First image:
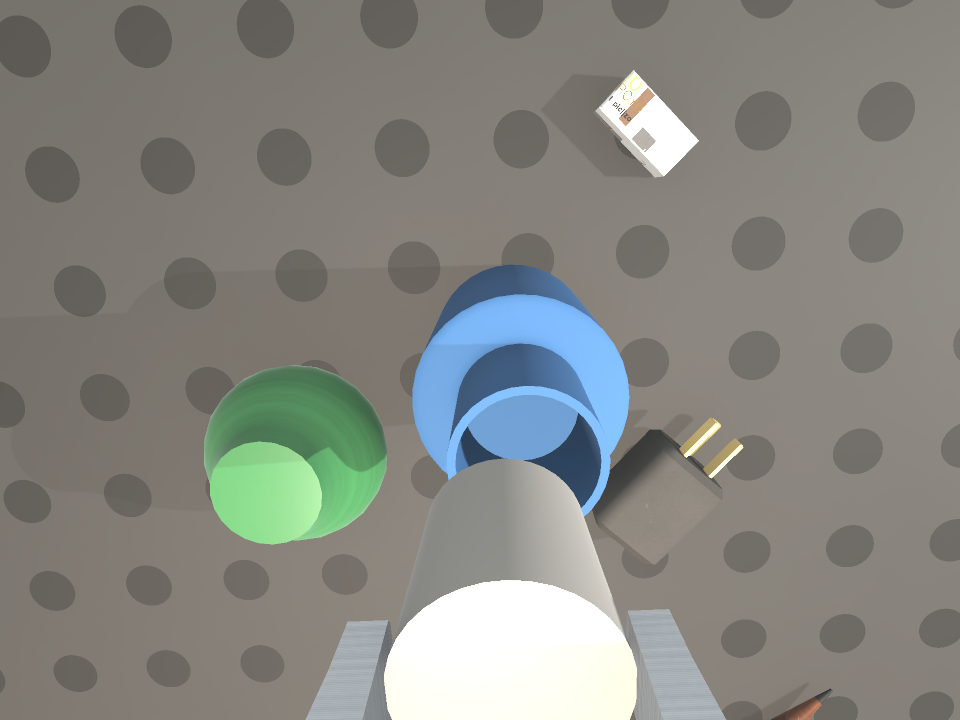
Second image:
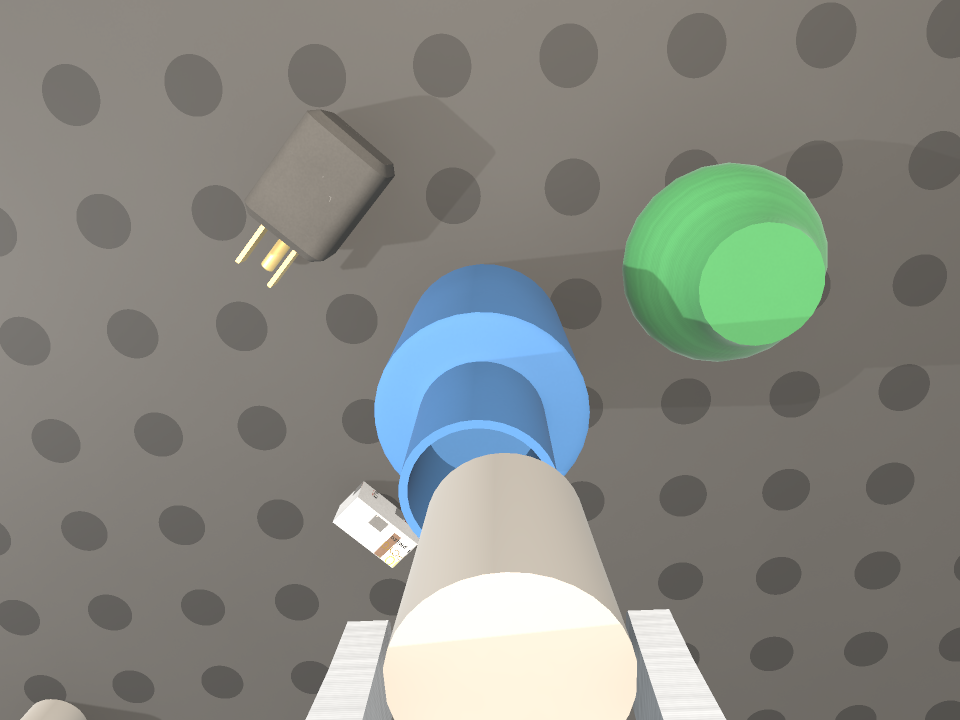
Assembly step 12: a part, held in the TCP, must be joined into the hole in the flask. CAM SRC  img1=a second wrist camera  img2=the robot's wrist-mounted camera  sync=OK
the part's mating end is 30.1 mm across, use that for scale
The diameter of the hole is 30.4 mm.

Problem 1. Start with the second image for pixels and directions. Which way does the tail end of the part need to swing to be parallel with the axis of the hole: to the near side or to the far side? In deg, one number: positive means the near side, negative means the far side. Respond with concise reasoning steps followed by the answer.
Leading end at (504, 525)
30 mm back along its center line: (508, 642)
If it were straight, that would be at (509, 648)
The difference has a component of 5.7 px to the near side
At about 5.94 px/mm, that's 5.7 / 5.94 = 1.0 mm
Its tail end leans asin(1.0 / 30) = 2° that way, so its leading end points to the far side
Answer: -2

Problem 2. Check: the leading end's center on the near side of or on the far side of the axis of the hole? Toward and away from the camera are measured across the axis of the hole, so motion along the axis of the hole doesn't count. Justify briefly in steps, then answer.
The second image: leading end at (504, 525), hole at (479, 494)
The first image: leading end at (505, 530), hole at (528, 464)
Let g be the gap along the axis, d the offset away from the second image's camera, and s the offset to the right in the second image
s ≈ 5.1 mm
In the second image it looks 5.4 mm out along the axis: 0.5 g + 0.86 d - 0.03 s = 5.4
In the first image it looks 11.3 mm out along the axis: 0.41 g - 0.91 d - 0.12 s = 11.3
Solving: g = 18.9 mm, d = -4.6 mm
Answer: near side

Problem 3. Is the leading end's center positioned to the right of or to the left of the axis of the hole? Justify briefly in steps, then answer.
Leading end at (504, 525), hole at (479, 494)
Gap along the axis ≈ 19.0 mm
Pushed straight in, it lands at (503, 474)
Its miss has a component of 24.1 px right
Scale that way ≈ 4.74 px/mm
Offset = 24.1 / 4.74 = 5.1 mm
Answer: right
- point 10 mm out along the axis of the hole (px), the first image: (530, 485)
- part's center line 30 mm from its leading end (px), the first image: (509, 649)
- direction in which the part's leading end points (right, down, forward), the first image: [0.01, -0.29, 0.96]
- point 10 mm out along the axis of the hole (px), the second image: (478, 520)
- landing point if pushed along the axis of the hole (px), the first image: (503, 484)
